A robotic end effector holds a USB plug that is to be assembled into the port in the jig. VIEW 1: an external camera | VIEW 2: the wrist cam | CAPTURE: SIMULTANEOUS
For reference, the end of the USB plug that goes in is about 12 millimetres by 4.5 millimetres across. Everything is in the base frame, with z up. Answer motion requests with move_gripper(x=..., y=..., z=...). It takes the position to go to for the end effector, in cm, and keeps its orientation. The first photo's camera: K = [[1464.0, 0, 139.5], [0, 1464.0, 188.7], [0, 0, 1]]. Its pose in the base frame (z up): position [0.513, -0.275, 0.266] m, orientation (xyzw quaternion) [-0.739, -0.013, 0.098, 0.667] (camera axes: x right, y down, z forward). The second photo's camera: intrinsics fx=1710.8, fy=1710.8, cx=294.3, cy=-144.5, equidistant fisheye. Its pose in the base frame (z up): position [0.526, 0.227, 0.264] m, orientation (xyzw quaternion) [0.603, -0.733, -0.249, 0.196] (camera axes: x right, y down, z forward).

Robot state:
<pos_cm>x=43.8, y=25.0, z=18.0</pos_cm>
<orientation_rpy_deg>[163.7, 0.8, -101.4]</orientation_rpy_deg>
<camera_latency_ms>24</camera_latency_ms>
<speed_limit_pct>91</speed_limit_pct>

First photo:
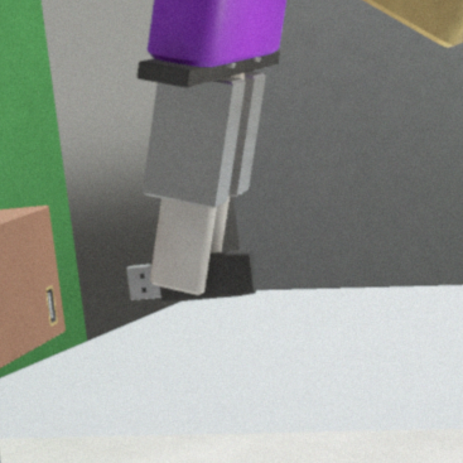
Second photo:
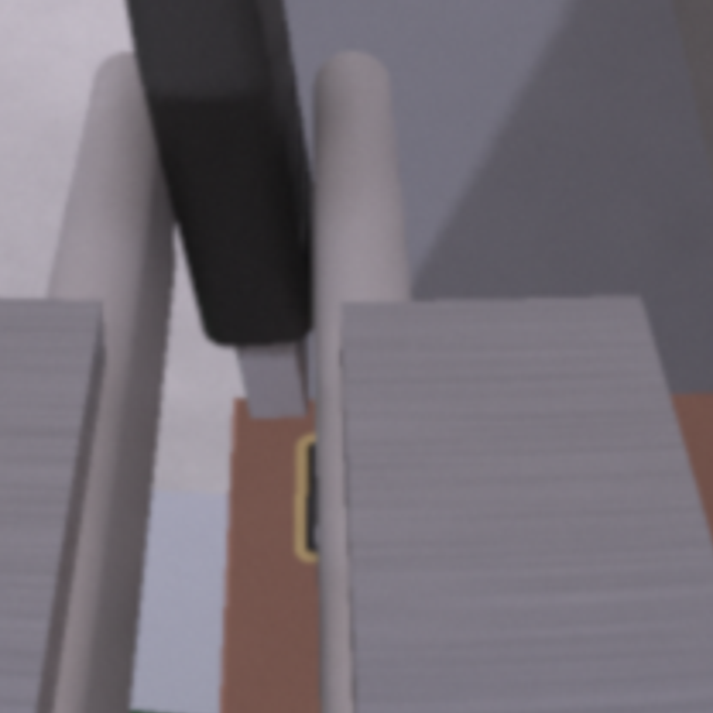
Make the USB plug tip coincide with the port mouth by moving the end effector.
move_gripper(x=40.7, y=25.1, z=17.4)
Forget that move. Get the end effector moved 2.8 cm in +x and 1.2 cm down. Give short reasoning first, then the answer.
Now at x=43.8, y=25.0, z=18.0
Move by x=2.8, y=0.0, z=-1.2
x: 43.8 + 2.8 = 46.6
y: 25.0 + 0.0 = 25.0
z: 18.0 - 1.2 = 16.8
Final answer: move_gripper(x=46.6, y=25.0, z=16.8)
